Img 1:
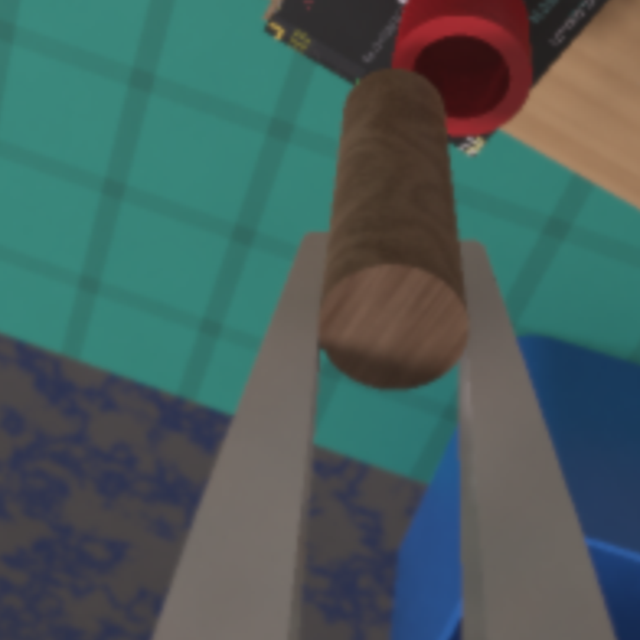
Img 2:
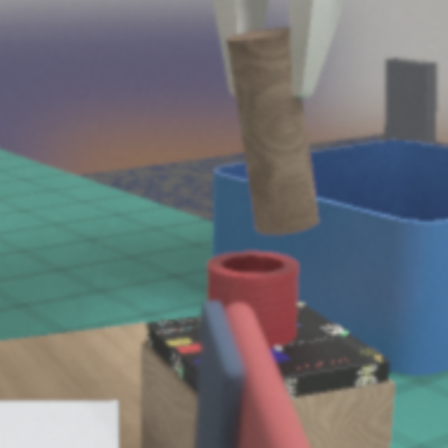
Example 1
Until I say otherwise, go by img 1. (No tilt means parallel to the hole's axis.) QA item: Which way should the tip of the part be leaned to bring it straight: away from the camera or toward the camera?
The tip should be leaned 7.2° toward the camera.
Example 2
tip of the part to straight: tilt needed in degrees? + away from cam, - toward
-7.2°
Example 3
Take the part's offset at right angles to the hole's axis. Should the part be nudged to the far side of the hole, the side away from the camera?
No
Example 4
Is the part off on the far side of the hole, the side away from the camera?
Yes
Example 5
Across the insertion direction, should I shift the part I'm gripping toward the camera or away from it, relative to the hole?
I should shift it toward the camera.
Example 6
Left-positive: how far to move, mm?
-10.4 mm
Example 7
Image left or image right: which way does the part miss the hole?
Image left
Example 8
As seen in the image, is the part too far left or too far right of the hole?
Too far left
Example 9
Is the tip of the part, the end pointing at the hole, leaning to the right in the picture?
No
